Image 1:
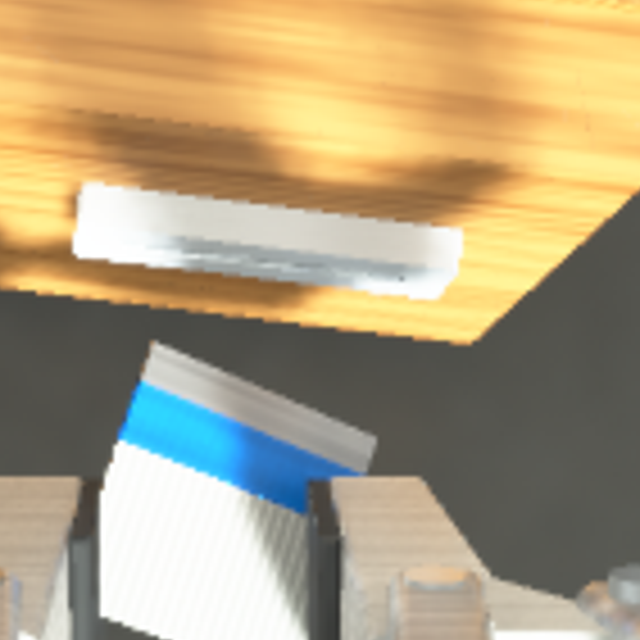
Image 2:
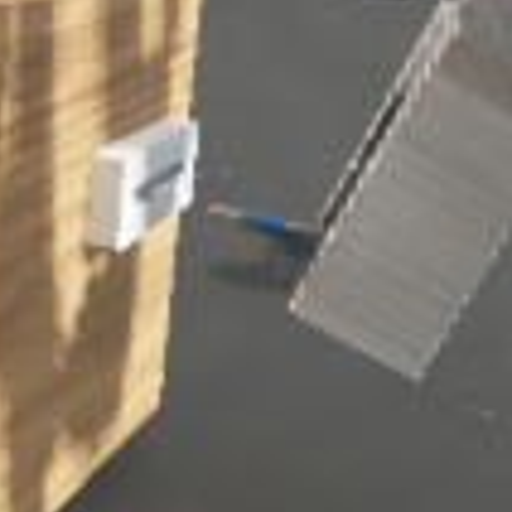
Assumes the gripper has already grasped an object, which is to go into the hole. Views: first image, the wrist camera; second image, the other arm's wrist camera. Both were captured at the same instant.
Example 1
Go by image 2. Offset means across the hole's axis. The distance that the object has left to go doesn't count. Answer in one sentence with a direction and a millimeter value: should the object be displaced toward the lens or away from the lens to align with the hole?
It should be displaced 3.0 mm toward the lens.
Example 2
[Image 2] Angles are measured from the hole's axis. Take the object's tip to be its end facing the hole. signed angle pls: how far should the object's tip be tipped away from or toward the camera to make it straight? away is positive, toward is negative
-12°
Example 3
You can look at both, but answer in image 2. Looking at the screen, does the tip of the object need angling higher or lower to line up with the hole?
Lower
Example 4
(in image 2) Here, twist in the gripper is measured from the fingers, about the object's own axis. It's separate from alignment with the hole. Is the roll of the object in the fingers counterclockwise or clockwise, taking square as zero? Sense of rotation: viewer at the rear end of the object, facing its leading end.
Clockwise
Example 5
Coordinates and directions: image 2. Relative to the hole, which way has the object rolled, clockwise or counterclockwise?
Clockwise
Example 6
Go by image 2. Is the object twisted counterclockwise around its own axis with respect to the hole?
No
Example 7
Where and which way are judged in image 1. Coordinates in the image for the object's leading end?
[266, 391]
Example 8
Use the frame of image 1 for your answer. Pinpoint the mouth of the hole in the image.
[262, 263]
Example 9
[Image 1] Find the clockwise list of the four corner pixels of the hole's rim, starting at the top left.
[123, 243], [402, 277], [398, 282], [122, 248]
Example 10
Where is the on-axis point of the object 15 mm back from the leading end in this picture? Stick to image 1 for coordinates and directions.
[219, 537]
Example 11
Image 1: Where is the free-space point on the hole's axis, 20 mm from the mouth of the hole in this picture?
[242, 468]
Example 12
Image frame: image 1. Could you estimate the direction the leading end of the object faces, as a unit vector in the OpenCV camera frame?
[0.31, -0.93, 0.20]
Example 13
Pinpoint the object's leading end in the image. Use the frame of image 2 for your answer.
[247, 230]
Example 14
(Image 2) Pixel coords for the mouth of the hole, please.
[160, 182]
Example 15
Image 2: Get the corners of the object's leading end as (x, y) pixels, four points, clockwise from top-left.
[212, 205], [281, 247], [279, 253], [211, 211]
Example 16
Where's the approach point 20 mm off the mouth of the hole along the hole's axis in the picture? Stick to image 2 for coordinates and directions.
[314, 207]
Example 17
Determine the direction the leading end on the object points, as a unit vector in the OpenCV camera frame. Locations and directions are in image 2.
[-0.92, -0.24, 0.30]
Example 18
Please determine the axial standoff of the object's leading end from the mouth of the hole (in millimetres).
11.5
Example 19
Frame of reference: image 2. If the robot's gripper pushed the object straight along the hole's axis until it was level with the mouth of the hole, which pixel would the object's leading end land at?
[160, 216]
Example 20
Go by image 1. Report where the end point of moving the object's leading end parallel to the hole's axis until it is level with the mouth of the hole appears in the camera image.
[277, 278]
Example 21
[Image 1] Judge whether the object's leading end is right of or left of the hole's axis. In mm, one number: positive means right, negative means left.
1.6
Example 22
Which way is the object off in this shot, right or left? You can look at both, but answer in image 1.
It's off to the right.
